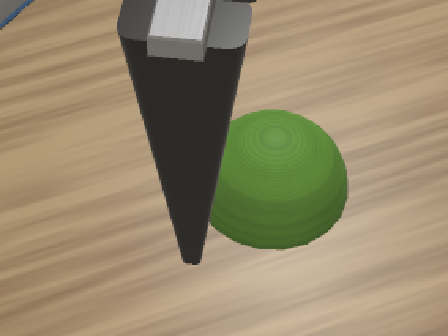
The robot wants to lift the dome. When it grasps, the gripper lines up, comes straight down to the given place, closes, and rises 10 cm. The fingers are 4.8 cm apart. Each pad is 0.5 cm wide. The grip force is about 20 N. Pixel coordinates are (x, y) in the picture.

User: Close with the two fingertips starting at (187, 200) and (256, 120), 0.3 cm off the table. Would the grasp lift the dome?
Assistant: No
